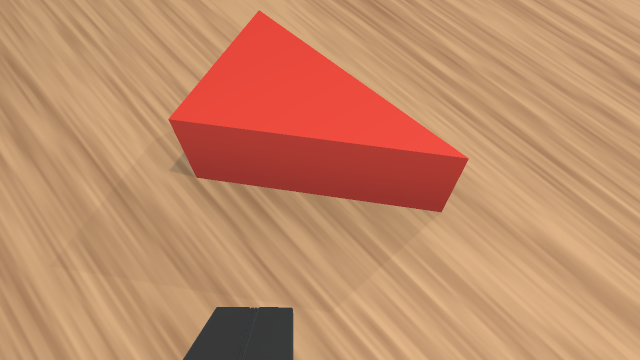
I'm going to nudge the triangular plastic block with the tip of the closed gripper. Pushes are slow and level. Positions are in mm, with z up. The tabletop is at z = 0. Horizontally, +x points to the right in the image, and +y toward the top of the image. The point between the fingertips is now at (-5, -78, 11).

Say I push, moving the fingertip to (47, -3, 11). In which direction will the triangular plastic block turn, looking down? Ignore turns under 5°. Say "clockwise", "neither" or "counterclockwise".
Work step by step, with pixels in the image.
The push goes from (254, 324) to (414, 109).
In the image, it goes mostly up.
The center of mass is at (296, 123). Projected to the push's height, it's at (297, 135).
The push's line passes right of the center of mass.
Pushing up, right of the center of mass, turns it counterclockwise.
Answer: counterclockwise
